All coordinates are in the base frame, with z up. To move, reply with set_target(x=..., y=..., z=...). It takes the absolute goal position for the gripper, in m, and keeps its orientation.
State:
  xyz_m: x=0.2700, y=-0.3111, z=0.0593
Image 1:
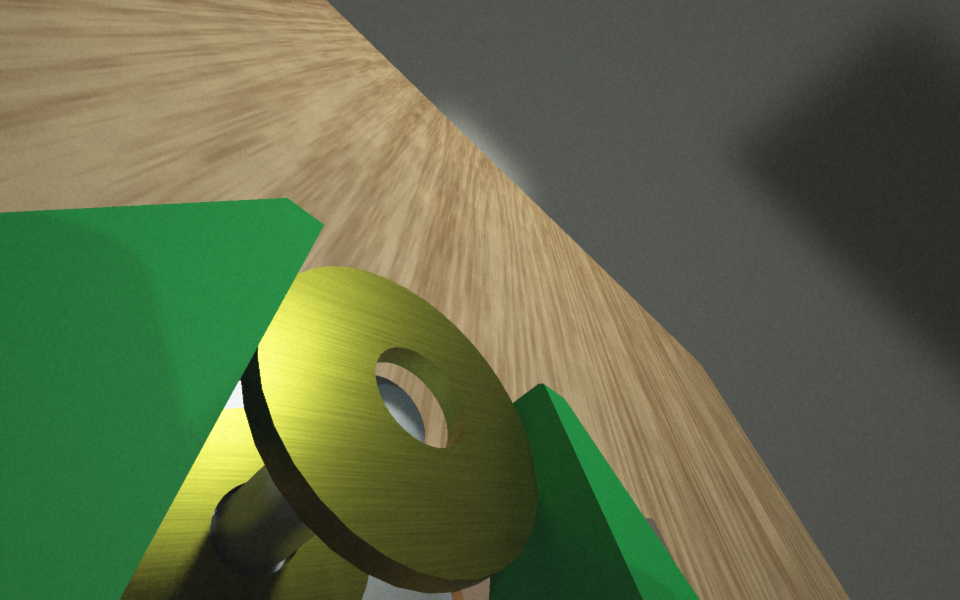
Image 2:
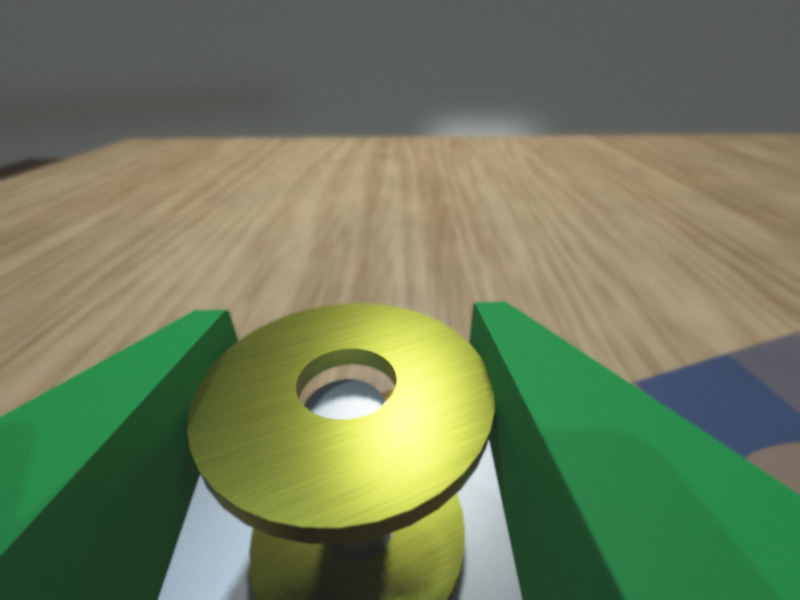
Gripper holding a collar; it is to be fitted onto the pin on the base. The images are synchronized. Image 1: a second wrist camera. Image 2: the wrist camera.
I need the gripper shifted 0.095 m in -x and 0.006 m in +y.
set_target(x=0.1750, y=-0.3051, z=0.0593)
